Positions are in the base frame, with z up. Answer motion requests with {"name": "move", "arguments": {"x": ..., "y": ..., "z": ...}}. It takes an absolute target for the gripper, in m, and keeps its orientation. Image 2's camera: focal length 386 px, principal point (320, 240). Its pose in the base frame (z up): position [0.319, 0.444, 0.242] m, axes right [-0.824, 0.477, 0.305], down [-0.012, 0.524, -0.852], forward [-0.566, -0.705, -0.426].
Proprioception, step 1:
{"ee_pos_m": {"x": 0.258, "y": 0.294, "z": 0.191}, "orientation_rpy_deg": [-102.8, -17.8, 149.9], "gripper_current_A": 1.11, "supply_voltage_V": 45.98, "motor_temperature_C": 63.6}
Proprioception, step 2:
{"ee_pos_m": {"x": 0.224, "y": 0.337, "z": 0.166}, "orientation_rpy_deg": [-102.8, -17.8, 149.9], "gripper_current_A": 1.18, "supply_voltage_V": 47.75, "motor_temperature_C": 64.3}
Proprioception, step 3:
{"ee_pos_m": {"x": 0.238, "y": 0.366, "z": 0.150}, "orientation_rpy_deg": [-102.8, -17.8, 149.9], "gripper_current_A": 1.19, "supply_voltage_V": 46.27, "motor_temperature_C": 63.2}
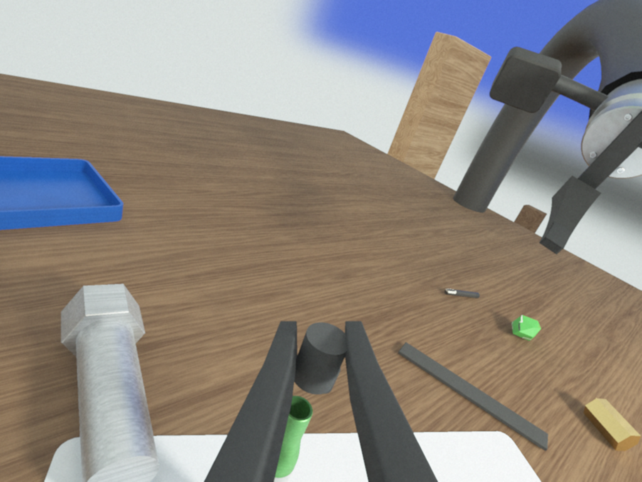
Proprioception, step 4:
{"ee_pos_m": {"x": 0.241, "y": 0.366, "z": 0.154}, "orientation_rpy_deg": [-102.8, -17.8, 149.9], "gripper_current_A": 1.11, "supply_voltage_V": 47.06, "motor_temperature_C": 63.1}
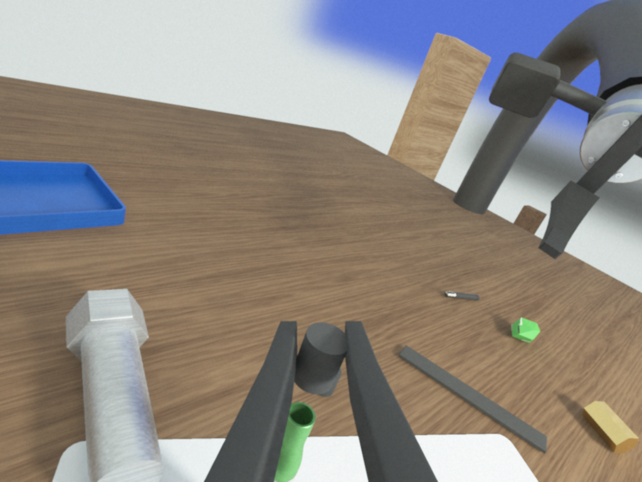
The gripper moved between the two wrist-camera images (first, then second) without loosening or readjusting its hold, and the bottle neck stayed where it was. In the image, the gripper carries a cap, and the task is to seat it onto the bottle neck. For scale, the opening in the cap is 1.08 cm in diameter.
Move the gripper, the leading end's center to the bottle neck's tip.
{"name": "move", "arguments": {"x": 0.244, "y": 0.371, "z": 0.143}}
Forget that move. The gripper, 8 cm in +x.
{"name": "move", "arguments": {"x": 0.321, "y": 0.366, "z": 0.154}}
